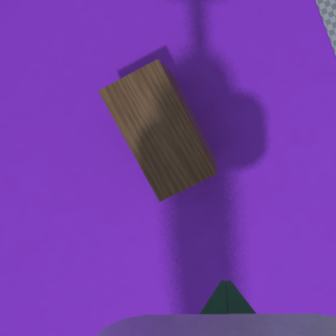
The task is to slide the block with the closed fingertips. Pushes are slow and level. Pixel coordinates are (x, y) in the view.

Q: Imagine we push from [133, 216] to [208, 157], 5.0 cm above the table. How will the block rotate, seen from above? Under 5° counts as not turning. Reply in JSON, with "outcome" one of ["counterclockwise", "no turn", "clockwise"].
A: {"outcome": "counterclockwise"}
